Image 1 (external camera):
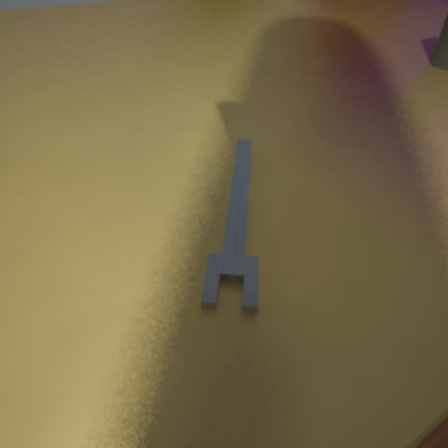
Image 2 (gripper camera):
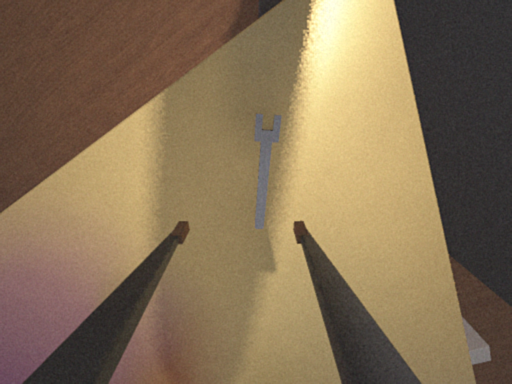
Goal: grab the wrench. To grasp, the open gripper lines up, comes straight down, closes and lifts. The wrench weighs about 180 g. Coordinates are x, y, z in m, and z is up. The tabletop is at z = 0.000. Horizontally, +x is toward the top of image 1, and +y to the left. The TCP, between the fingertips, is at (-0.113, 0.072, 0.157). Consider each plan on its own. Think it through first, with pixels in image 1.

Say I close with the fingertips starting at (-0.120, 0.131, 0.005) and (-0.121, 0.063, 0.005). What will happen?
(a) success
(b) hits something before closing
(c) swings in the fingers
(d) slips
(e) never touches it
Open fingertips: (179, 239) and (282, 241)
Their height above the table: 0.005 m
Way in: clear.
The fingers overlap it by 0.004 m from their tips.
Width at the pads: 0.014 m
Once gripped, the pads press on it about 5° from head-on.
Weight: about 180 g
Center of mass: (238, 209), 0.030 m horizontally from the middle of where it's gripped
The pads can hold that.
Answer: a

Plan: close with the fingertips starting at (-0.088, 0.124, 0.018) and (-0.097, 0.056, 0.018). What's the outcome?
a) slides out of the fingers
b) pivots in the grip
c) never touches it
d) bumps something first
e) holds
Open fingertips: (192, 192) and (290, 201)
Their height above the table: 0.018 m
Way in: clear.
Between the pads: nothing. They close 0.010 m short of it.
Answer: c

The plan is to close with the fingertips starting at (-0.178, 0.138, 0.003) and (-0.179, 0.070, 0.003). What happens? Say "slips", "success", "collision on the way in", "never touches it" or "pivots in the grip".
Open fingertips: (152, 330) and (285, 332)
Their height above the table: 0.003 m
Way in: clear.
Between the pads: nothing. They close 0.009 m to the side of it.
Answer: never touches it

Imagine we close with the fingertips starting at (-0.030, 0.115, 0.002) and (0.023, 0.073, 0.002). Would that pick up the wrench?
Open fingertips: (208, 164) and (251, 134)
Their height above the table: 0.002 m
Way in: clear.
The fingers overlap it by 0.006 m from their tips.
They only catch its edge, so the first finger pushes it aside.
Answer: No
